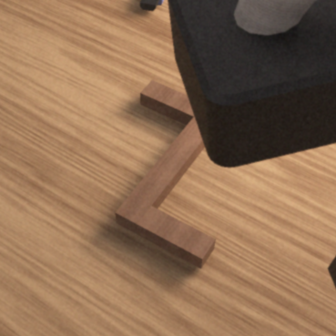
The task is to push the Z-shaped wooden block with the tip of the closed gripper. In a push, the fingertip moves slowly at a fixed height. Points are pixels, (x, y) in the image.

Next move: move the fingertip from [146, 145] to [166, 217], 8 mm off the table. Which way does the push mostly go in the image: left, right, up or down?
down

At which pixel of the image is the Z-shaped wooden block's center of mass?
[173, 164]

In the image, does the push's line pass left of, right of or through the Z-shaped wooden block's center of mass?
Left of it

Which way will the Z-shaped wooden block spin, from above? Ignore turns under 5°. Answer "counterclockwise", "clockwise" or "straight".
counterclockwise
